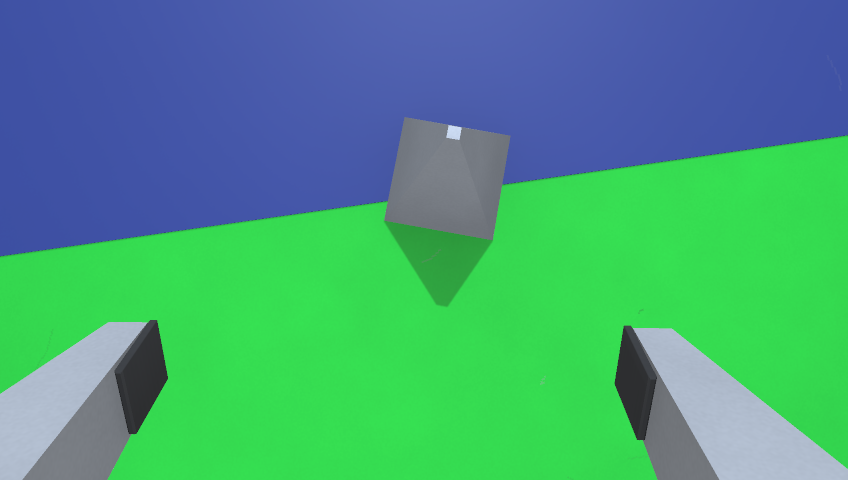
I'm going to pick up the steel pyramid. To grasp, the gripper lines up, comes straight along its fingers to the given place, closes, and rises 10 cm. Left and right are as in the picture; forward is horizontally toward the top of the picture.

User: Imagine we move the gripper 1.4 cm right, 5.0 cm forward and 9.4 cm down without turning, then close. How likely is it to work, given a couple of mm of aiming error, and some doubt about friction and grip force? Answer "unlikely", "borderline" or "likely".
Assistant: borderline

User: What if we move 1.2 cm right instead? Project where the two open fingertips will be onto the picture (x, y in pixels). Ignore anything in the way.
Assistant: (227, 349) and (682, 354)

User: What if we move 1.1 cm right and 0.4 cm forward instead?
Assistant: (226, 327) and (679, 332)

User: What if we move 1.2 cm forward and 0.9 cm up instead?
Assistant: (148, 277) and (629, 283)

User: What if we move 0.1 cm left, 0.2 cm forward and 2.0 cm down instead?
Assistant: (195, 338) and (588, 343)

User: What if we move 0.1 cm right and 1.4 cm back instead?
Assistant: (164, 428) and (628, 434)

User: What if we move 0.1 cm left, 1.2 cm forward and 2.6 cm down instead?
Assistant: (205, 294) and (578, 299)

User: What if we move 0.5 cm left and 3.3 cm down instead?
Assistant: (196, 350) and (558, 354)
